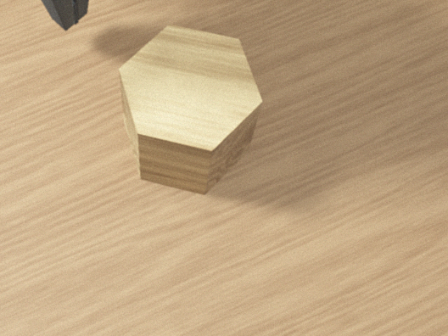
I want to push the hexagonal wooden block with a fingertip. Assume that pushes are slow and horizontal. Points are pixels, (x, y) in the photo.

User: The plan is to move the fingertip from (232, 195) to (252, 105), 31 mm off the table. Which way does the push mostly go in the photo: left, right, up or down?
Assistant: up

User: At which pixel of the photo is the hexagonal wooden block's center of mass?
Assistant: (187, 112)

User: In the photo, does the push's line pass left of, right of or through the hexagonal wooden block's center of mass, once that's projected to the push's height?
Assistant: Right of it

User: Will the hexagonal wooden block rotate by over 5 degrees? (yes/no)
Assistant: yes
